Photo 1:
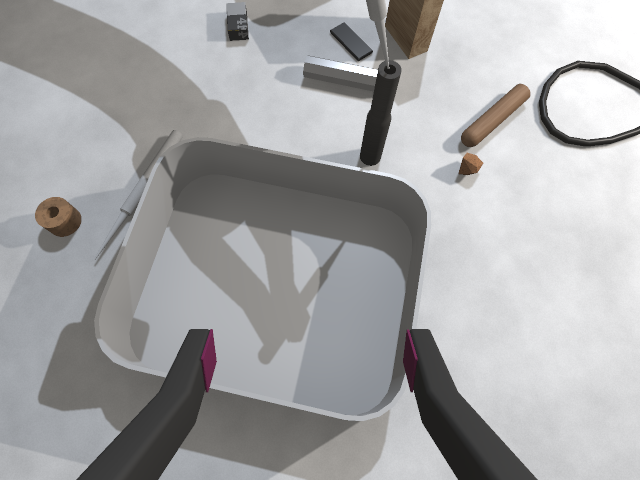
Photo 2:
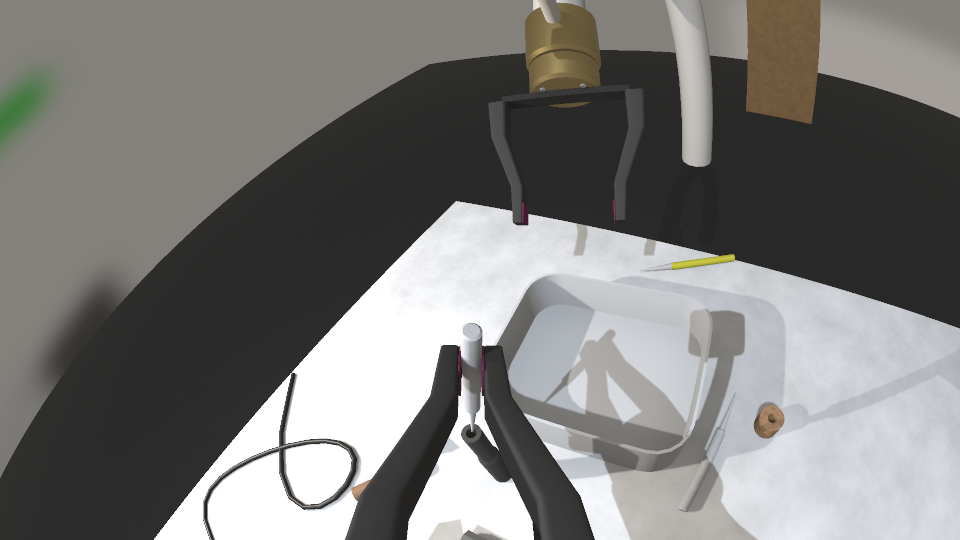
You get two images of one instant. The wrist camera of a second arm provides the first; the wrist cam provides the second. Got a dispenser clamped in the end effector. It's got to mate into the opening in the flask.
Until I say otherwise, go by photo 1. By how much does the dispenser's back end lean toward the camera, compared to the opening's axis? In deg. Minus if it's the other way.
5

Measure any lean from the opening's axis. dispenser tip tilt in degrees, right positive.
15
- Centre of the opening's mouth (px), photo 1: [389, 69]
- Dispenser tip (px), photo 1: [388, 68]
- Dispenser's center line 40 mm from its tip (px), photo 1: [378, 13]
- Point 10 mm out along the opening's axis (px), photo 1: [392, 56]
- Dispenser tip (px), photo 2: [472, 430]
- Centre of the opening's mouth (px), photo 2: [471, 433]
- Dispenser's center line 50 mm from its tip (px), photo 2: [472, 398]
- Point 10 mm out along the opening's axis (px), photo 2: [466, 427]
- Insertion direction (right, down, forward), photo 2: [0.26, 0.70, 0.66]
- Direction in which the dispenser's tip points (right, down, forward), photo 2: [-0.01, 0.69, 0.72]
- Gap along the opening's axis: 2.0 mm
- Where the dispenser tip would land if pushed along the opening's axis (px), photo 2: [473, 432]
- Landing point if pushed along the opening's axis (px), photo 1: [387, 70]

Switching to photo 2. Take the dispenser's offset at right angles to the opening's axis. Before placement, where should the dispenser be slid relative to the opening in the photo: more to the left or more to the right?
It should be slid more to the left.

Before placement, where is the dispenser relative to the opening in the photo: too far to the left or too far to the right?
It's too far to the right.
